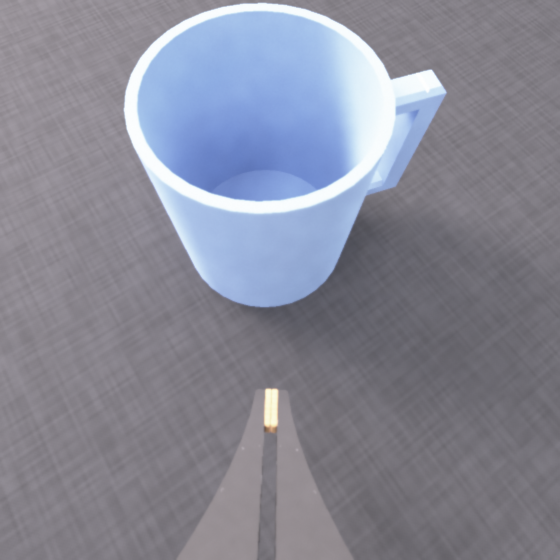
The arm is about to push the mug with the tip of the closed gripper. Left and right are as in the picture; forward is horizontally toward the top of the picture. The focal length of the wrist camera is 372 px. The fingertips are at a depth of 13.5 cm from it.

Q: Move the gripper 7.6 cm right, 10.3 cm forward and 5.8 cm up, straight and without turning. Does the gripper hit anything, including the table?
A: No.
